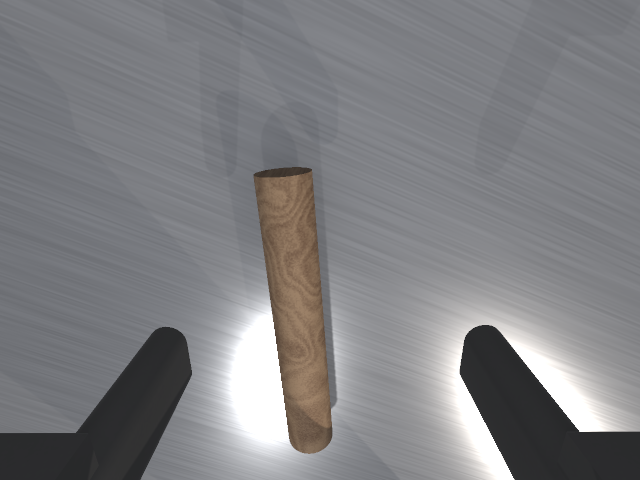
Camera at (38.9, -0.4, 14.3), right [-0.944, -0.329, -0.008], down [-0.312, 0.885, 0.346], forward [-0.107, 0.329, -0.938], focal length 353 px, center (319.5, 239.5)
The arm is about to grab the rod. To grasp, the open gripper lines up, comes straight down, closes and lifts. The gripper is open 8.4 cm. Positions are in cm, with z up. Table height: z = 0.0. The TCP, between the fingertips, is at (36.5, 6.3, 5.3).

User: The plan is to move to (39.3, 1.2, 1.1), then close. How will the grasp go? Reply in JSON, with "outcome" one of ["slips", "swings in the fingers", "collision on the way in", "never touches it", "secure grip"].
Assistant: {"outcome": "slips"}

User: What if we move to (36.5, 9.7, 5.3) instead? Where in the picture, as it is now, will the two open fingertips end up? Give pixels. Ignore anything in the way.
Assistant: (169, 432) and (414, 432)

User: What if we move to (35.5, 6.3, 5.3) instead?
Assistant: (219, 363) and (488, 362)

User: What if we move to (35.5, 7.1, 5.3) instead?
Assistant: (214, 384) and (476, 383)

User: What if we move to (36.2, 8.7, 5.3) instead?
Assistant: (184, 413) and (436, 412)

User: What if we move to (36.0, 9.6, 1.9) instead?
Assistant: (212, 366) and (406, 365)

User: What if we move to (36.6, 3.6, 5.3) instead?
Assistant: (205, 282) and (500, 280)
